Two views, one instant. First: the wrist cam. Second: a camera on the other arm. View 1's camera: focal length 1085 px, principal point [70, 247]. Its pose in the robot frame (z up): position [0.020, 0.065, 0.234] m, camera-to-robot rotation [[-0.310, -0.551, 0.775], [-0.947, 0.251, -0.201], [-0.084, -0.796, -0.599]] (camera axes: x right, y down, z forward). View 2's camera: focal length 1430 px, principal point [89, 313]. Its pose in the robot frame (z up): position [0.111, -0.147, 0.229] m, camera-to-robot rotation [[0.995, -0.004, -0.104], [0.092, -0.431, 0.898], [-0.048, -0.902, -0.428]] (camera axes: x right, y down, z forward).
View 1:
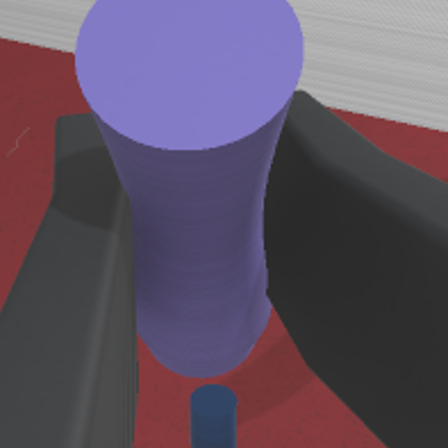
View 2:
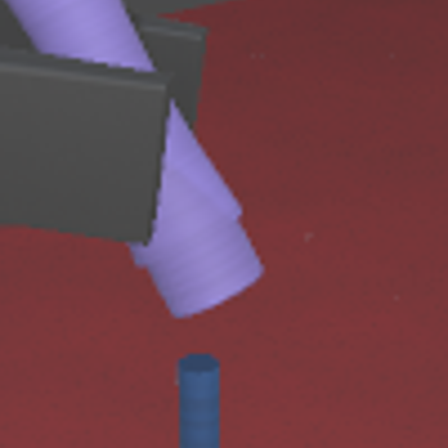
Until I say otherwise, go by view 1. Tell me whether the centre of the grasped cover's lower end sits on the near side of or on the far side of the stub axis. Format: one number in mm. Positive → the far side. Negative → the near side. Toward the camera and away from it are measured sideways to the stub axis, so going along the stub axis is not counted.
2.4

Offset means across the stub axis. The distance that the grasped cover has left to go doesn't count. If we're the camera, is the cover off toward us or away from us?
away from us

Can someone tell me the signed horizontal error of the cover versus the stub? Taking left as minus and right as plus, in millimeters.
-1.4 mm

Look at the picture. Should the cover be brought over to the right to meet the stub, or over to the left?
right

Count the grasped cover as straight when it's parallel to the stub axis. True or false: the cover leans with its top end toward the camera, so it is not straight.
True

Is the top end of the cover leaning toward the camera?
Yes
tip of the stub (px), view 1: [213, 400]
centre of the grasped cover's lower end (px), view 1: [200, 322]
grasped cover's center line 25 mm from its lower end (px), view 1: [196, 235]
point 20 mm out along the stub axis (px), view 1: [212, 270]
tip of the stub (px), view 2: [198, 363]
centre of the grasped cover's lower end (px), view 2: [218, 293]
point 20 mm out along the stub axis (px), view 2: [196, 227]
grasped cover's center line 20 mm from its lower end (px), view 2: [149, 160]
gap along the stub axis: 10.3 mm
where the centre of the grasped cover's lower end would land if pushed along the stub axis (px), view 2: [219, 362]
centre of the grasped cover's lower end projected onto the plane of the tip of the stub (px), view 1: [201, 386]

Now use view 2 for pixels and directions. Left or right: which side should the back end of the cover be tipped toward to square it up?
Right

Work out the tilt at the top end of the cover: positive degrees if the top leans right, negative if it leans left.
-26°
